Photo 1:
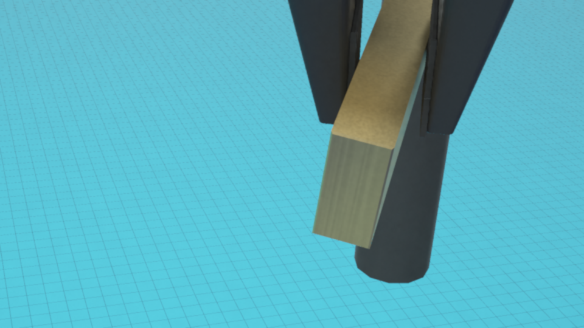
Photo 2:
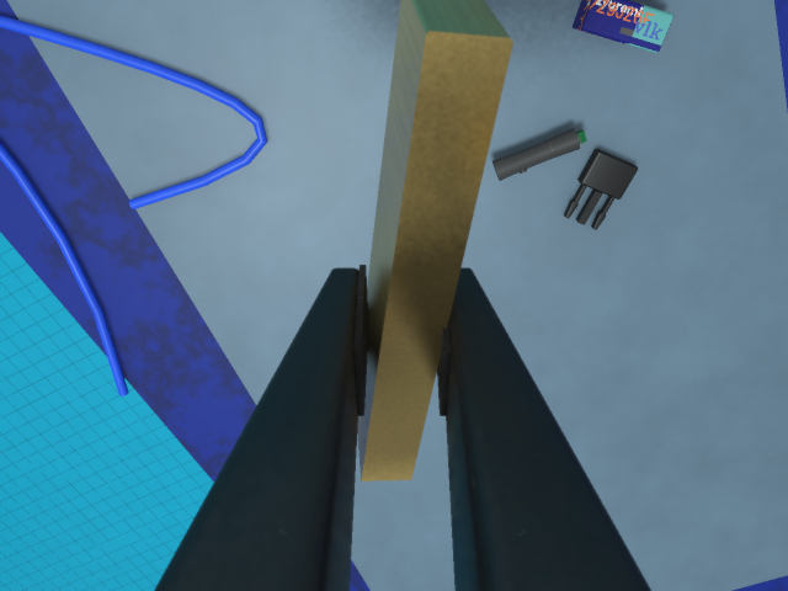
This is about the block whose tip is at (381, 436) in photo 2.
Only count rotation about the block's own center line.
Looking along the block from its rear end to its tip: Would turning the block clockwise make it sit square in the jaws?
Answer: Yes
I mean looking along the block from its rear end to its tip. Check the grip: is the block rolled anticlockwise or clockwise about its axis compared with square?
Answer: Anticlockwise
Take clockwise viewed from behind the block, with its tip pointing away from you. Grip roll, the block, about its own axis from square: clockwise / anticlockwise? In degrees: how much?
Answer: Anticlockwise, 7°
